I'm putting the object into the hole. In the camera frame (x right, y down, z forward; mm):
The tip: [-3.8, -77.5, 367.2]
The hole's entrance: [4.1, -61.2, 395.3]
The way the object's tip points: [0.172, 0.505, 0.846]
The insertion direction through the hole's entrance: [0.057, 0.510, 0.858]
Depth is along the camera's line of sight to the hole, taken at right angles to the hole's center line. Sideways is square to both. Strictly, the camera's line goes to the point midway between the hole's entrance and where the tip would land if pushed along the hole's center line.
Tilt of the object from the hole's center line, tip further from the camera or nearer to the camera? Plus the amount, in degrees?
0 degrees
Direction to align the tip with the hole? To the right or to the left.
Right
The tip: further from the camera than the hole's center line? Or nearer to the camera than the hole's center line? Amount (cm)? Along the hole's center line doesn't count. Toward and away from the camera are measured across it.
0.00 cm
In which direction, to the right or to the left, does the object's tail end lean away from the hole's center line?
Left
